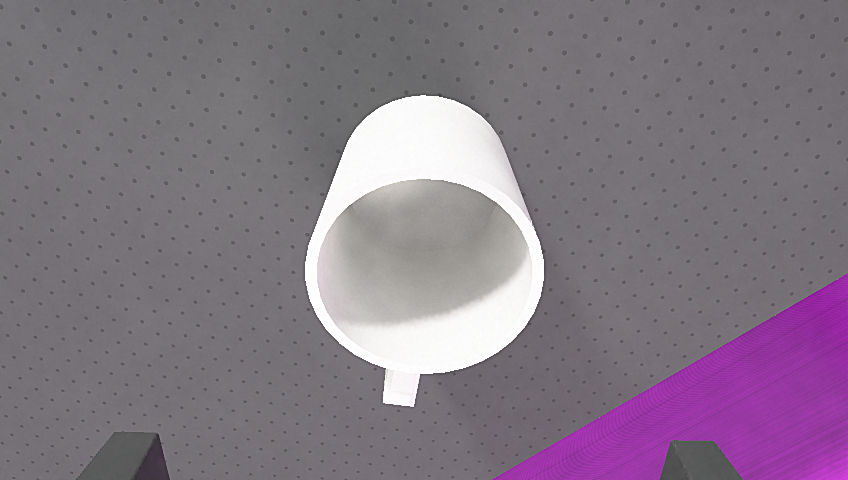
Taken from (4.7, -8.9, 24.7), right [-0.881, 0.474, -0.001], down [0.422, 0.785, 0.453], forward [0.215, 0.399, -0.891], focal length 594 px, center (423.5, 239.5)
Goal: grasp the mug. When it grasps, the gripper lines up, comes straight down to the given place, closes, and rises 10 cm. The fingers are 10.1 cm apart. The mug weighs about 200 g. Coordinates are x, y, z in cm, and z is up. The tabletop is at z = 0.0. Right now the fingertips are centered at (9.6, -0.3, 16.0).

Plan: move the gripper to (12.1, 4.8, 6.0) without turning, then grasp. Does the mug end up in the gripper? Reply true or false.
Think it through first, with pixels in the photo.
Open fingertips: (296, 373) and (549, 377)
Their height above the table: 6.0 cm
Way in: clear.
The fingers overlap it by 1.4 cm from their tips.
Width at the pads: 1.1 cm
Once gripped, the pads press on it head-on.
Weight: about 200 g
Center of mass: (422, 228), 5.3 cm horizontally from the middle of where it's gripped
The pads can hold that.
Answer: true
